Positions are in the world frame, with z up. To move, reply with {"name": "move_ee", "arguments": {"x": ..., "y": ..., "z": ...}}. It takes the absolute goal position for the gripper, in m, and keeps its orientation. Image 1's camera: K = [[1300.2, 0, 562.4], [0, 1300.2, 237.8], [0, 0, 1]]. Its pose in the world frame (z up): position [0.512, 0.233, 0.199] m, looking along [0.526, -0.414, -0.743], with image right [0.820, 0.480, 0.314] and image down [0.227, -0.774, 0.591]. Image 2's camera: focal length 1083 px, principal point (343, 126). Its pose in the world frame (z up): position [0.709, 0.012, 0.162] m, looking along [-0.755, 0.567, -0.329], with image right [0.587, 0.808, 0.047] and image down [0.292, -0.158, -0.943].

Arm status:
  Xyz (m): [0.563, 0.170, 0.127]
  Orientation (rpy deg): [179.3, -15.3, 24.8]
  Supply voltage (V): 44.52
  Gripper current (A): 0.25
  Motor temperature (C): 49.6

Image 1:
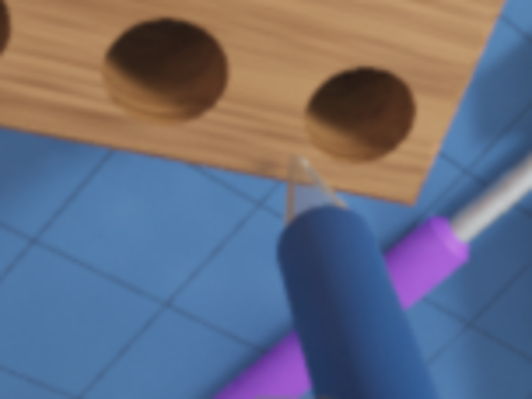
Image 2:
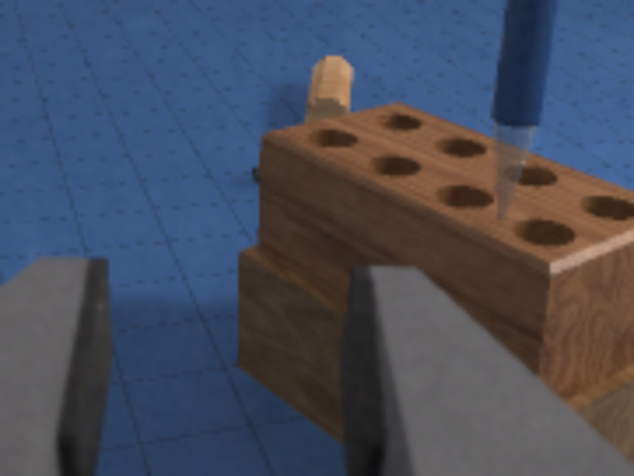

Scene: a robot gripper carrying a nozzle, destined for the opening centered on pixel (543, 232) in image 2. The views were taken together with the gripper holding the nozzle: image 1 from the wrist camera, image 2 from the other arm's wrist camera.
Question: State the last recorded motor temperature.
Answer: 49.6 C
